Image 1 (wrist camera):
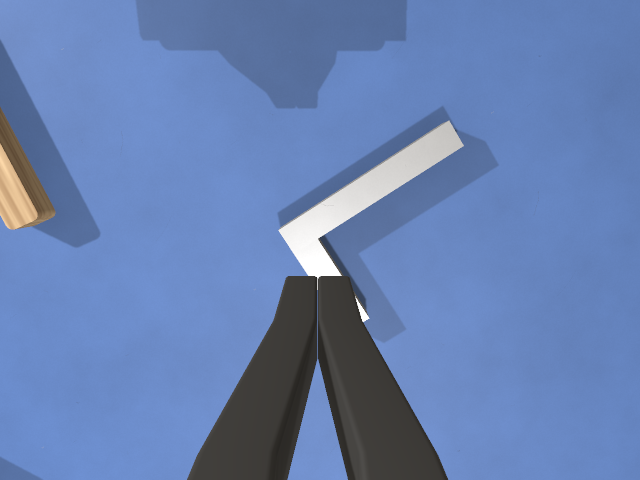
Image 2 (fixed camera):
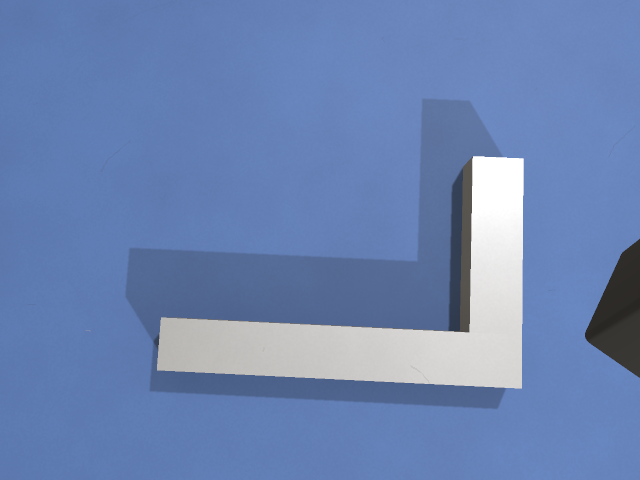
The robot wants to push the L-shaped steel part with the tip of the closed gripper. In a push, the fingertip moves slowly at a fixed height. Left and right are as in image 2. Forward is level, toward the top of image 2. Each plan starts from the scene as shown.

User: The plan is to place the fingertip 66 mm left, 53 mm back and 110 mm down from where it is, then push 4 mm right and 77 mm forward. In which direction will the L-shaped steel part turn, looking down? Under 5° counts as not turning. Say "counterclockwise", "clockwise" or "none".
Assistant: clockwise

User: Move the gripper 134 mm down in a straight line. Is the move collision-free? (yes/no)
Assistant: no

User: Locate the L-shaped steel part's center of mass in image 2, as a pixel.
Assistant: (390, 316)

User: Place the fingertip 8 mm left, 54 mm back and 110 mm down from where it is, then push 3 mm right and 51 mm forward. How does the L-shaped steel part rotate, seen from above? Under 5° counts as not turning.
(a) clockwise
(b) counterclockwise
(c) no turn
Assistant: b

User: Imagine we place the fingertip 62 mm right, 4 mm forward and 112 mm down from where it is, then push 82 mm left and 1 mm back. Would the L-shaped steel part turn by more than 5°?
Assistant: No

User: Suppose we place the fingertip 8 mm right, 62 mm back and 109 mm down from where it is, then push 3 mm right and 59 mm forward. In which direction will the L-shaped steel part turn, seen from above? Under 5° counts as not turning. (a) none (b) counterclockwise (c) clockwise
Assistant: b

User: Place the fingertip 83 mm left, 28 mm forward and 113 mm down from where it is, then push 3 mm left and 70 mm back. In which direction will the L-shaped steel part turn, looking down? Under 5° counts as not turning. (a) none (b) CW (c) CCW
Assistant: c

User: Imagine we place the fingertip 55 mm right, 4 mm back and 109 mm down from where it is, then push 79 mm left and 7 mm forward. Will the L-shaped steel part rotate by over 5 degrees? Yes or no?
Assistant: No

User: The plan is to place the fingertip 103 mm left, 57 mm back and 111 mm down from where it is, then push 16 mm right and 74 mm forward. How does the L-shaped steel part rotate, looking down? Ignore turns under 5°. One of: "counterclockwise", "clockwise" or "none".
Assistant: clockwise

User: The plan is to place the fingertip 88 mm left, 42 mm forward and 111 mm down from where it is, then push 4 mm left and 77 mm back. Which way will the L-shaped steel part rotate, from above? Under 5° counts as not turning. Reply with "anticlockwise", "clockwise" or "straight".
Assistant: anticlockwise

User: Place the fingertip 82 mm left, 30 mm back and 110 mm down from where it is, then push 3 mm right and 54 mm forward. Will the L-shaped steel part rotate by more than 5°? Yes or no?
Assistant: Yes

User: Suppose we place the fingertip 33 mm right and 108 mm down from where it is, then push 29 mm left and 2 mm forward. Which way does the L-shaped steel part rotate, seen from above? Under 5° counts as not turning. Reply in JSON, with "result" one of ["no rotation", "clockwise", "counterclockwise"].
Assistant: {"result": "no rotation"}

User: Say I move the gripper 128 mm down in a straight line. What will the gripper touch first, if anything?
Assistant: The L-shaped steel part
